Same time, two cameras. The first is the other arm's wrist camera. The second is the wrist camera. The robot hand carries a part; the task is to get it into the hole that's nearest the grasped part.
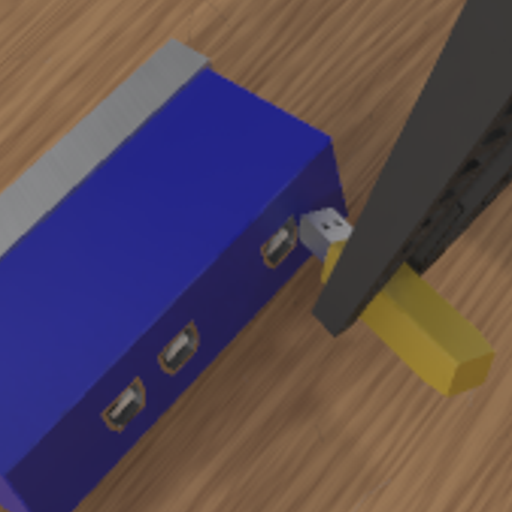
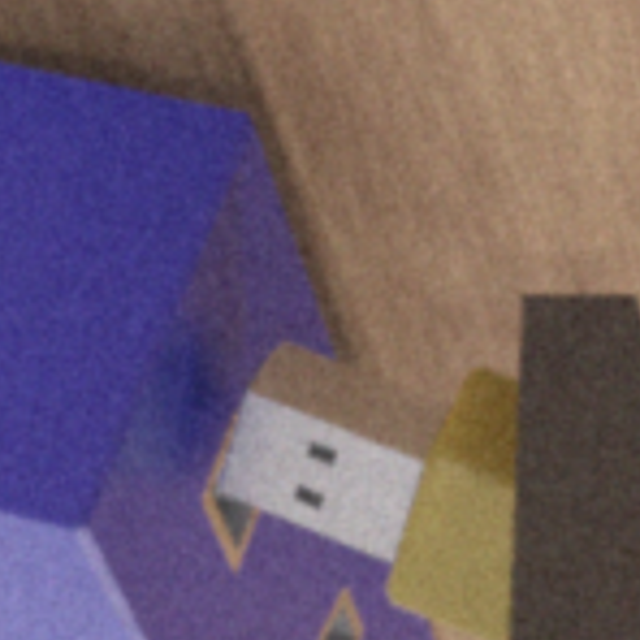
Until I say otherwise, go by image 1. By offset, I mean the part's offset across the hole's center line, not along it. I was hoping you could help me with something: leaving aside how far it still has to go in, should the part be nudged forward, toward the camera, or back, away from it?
forward
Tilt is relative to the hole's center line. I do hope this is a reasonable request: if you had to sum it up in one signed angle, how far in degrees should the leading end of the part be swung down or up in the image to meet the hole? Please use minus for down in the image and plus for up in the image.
-11°
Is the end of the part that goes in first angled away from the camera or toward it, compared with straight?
away
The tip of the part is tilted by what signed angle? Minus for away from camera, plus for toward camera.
-9°
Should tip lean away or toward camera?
toward
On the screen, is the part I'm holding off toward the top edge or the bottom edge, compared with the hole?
top
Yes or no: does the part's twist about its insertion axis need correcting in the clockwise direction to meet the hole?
No
